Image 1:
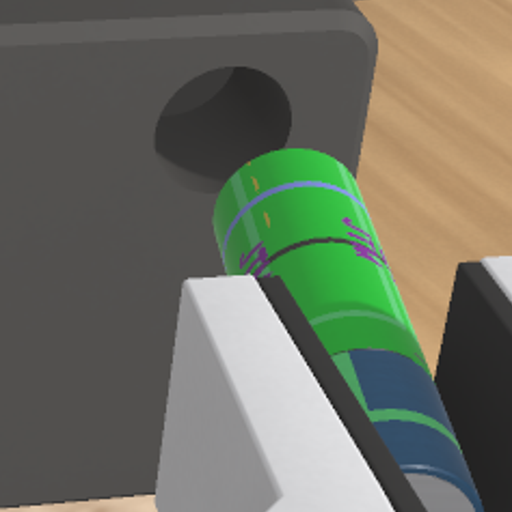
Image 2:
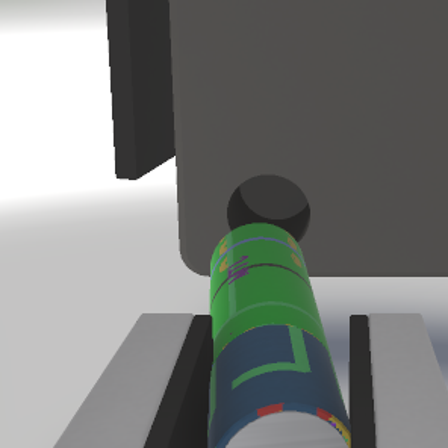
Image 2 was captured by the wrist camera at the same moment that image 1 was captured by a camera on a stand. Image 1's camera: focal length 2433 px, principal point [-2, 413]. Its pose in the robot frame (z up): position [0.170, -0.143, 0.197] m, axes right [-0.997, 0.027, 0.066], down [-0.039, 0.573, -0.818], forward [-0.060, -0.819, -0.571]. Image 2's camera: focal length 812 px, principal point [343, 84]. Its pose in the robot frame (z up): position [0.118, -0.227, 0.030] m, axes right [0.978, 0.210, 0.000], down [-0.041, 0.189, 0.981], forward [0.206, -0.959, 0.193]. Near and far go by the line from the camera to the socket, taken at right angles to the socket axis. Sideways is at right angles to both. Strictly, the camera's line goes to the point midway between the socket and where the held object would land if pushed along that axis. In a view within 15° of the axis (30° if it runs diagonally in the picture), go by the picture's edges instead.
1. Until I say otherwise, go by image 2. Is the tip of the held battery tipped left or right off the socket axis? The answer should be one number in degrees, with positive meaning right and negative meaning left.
-8
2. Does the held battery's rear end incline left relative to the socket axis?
No
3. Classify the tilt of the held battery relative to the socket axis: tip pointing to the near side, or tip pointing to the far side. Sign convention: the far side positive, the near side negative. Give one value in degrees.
3
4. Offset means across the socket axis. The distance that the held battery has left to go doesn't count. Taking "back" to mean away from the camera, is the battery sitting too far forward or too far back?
too far back
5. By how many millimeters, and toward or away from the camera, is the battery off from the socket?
1.4 mm away from the camera.
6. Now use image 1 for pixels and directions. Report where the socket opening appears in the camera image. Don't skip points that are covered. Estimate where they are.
[223, 130]
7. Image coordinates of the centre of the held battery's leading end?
[286, 211]
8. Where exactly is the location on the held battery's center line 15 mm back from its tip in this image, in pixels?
[315, 296]
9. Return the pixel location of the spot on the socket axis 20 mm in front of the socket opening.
[287, 230]
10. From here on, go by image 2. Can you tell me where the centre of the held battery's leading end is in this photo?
[257, 266]
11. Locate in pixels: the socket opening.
[268, 214]
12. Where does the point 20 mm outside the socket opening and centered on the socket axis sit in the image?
[256, 260]
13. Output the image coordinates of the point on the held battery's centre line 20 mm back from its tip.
[265, 326]
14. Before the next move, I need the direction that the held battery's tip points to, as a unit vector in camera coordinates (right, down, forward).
[-0.15, -0.17, 0.97]
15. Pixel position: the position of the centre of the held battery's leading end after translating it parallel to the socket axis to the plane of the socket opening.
[268, 222]
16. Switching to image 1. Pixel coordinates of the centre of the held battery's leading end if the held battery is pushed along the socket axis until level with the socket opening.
[225, 118]
